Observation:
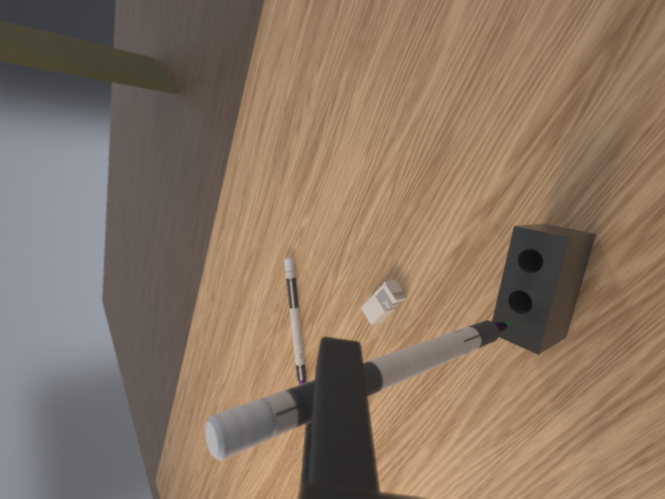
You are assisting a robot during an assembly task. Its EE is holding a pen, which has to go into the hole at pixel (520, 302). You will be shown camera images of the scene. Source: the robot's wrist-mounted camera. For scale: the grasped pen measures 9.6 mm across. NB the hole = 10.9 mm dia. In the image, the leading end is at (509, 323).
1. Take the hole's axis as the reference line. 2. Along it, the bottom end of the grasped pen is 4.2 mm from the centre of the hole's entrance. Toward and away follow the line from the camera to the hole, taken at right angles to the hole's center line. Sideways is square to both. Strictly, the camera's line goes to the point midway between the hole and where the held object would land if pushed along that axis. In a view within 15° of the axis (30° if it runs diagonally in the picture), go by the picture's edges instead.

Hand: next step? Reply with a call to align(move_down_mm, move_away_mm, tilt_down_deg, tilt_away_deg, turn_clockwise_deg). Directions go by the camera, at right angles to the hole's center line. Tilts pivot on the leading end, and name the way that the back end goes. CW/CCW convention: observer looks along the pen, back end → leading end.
align(-6.8, -7.2, 1, 0, 0)
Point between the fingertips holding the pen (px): (332, 383)
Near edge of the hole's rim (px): (530, 297)
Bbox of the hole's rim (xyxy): [508, 290, 532, 313]
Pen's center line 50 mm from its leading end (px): (446, 347)
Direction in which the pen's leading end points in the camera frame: [0.77, -0.06, 0.63]
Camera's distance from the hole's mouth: 19.2 cm
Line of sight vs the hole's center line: 25.9°
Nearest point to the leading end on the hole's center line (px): (515, 303)
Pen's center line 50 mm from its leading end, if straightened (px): (447, 349)
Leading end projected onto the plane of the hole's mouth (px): (513, 321)
